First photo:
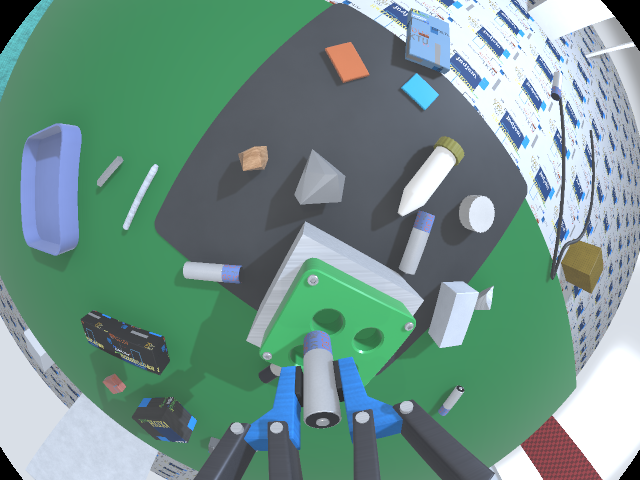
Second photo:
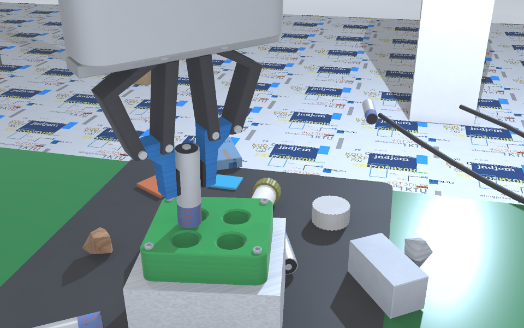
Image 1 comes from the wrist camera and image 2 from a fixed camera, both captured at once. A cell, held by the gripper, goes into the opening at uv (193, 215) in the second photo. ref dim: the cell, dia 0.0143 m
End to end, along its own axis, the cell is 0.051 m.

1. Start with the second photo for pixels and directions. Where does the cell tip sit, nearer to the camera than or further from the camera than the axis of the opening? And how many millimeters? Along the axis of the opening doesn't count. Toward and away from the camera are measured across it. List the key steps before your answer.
The second photo: tip at [189, 221], opening at [193, 215]
The first photo: tip at [317, 340], opening at [327, 323]
Let g be the gap along the axis, d the offset away from the second photo's camera, and s the offset to the right in the second photo
s ≈ -2.8 mm
In the second photo it looks -3.9 mm out along the axis: 0.86 g + 0.51 d = -3.9
In the first photo it looks 8.3 mm out along the axis: 0.55 g - 0.77 d + 0.33 s = 8.3
Solving: g = 1.8 mm, d = -10.7 mm
=> nearer, 10.7 mm
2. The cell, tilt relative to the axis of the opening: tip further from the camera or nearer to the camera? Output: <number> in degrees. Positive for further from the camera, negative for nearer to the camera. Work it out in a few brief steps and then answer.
If it were straight, the cell would be seen about 58° from end-on
It's seen about 55° from end-on
Its back end leans 58 - 55 = 3° nearer to the camera, so its tip points further from the camera
=> 3
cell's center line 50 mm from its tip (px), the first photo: [322, 420]
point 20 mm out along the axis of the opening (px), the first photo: [330, 347]
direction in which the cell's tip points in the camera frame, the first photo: [-0.05, -0.32, 0.95]
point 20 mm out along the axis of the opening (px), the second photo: [191, 186]
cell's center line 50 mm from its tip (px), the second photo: [186, 147]
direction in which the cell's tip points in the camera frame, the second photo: [-0.03, 0.88, 0.48]
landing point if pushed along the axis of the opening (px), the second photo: [189, 224]
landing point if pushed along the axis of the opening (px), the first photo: [316, 338]
